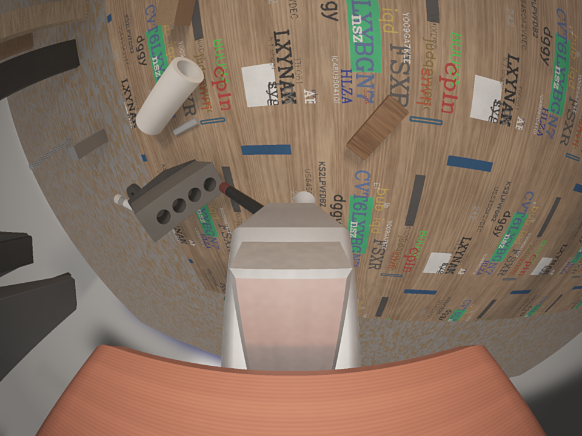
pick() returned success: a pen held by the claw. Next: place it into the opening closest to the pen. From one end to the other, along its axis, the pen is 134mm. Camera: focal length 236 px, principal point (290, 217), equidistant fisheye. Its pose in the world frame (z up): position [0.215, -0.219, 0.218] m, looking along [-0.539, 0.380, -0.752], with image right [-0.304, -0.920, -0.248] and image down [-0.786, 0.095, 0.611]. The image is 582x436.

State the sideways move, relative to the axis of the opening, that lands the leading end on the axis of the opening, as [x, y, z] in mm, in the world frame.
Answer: [-1.2, 0.2, 0.4]
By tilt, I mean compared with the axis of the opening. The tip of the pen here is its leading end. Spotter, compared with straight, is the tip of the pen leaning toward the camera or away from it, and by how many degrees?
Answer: Toward the camera, 4°
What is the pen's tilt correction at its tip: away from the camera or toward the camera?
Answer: The tip needs 4° away from the camera.
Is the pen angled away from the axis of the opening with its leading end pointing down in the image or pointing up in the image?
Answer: up
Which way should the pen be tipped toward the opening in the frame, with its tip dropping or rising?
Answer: dropping
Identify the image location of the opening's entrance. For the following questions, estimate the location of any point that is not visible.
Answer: (210, 184)
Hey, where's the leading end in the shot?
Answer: (222, 186)
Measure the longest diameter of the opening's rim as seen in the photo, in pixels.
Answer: 14 px
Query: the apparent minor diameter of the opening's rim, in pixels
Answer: 13 px
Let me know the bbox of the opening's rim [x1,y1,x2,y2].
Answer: [203, 177, 216, 191]
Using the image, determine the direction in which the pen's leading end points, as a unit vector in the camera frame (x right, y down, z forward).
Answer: [-0.66, -0.39, 0.64]
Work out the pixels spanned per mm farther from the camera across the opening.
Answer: 0.9
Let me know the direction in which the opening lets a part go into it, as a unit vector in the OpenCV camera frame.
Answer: [-0.67, -0.22, 0.71]
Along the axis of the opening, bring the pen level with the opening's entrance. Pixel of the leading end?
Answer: (210, 183)
